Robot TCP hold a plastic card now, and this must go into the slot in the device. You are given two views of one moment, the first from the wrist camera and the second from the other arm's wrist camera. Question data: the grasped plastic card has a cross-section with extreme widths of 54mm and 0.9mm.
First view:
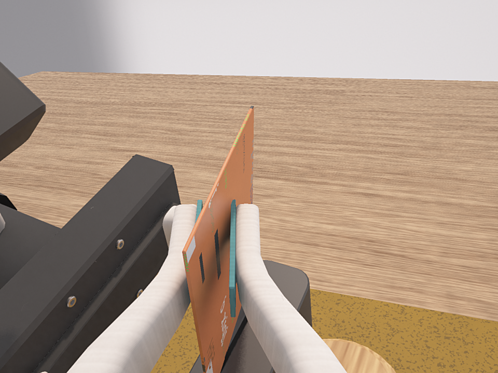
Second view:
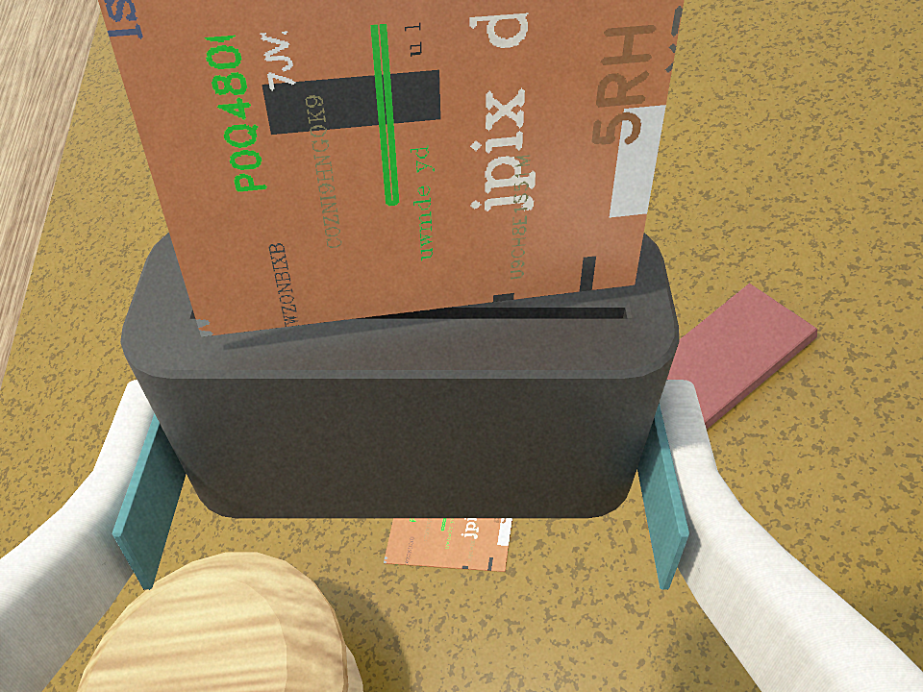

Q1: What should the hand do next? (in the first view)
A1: Tilt the plastic card's tail end 6° left and 5° away from the camera, pivoting on its tip. Turn it 10° clockwise, as seen from its tail end. Shift the plastic card 2.5 mm right. Then guide it straight in.
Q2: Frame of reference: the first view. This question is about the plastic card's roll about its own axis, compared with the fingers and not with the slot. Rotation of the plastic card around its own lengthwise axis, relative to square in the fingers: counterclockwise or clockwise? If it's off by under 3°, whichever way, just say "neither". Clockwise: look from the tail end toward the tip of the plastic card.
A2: clockwise
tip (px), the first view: [232, 330]
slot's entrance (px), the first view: [239, 331]
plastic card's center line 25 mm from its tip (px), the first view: [230, 296]
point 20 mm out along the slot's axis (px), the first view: [231, 302]
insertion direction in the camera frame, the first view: [0.13, 0.74, 0.66]
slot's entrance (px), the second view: [411, 310]
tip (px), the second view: [424, 308]
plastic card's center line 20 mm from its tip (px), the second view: [417, 166]
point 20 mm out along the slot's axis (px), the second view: [402, 187]
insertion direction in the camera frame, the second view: [0.00, 0.63, 0.78]
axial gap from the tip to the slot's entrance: 2.2 mm
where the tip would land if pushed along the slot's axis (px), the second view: [425, 320]
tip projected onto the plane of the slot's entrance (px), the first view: [233, 333]
